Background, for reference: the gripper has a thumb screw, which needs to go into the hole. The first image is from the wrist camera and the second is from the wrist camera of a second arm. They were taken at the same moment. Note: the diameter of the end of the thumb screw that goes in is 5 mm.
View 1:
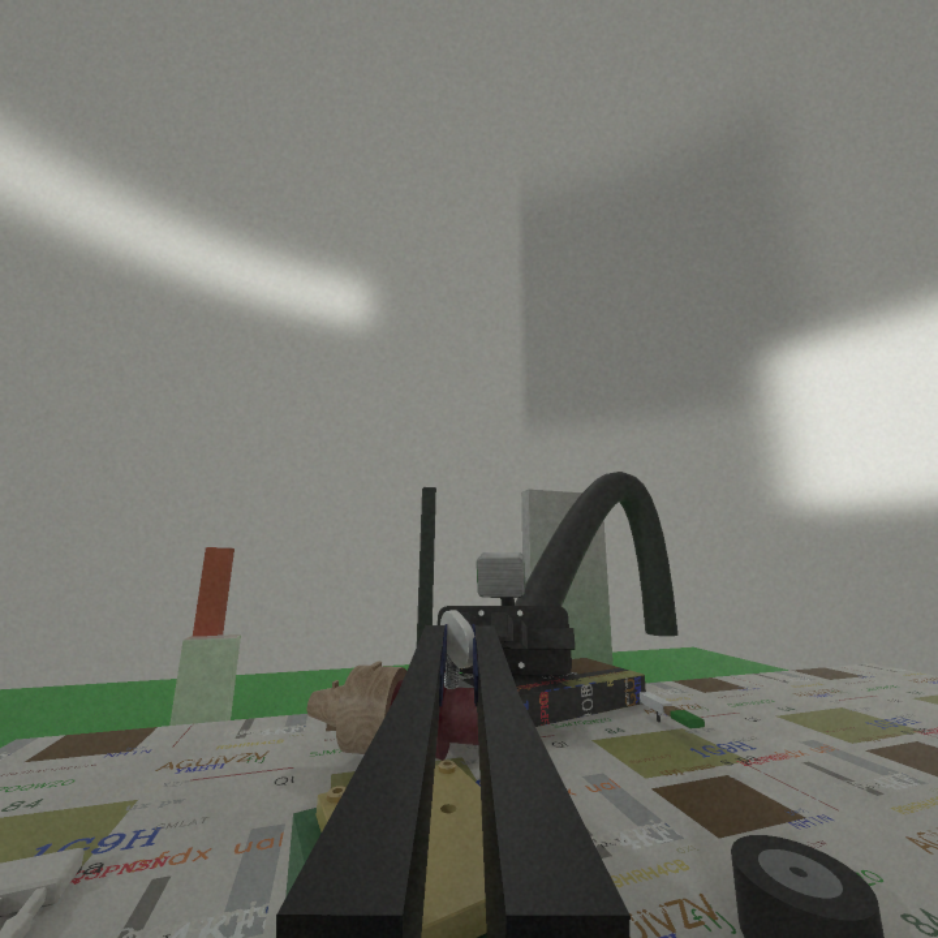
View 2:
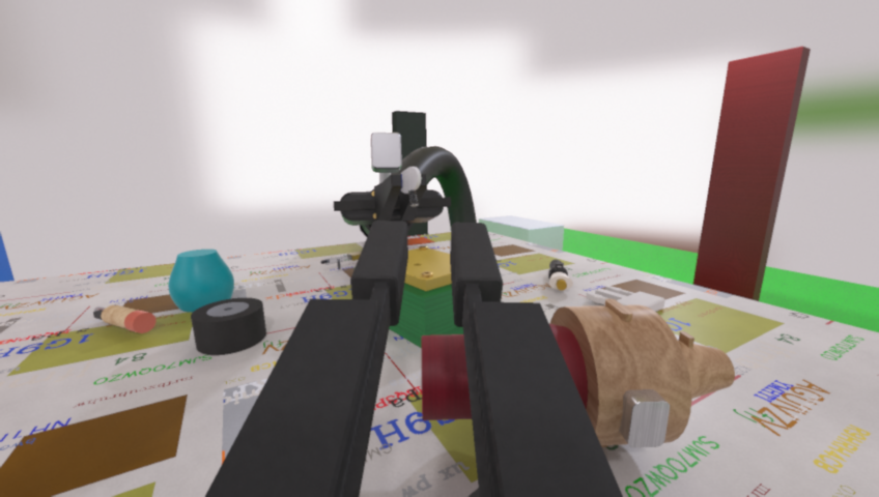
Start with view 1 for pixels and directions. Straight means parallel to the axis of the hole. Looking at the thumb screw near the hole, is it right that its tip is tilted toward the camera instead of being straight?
No

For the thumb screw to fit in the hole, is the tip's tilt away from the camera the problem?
Yes

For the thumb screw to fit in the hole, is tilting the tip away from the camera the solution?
No

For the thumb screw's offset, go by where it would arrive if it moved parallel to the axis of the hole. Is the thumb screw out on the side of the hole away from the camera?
No

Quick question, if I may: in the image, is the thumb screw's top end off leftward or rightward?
It is off 6° rightward.
